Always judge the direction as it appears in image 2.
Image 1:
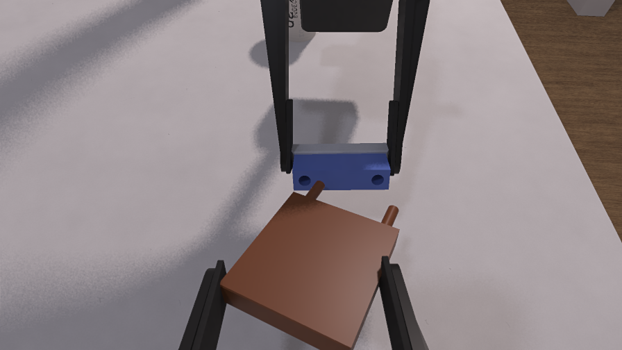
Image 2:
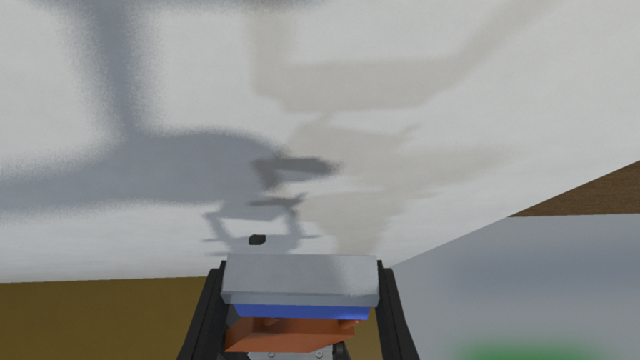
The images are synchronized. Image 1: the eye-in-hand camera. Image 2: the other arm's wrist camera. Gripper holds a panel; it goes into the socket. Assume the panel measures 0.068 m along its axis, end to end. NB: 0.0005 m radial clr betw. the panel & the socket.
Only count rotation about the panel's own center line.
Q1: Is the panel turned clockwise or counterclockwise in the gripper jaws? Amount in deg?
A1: 4° counterclockwise
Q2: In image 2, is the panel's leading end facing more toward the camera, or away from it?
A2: Toward
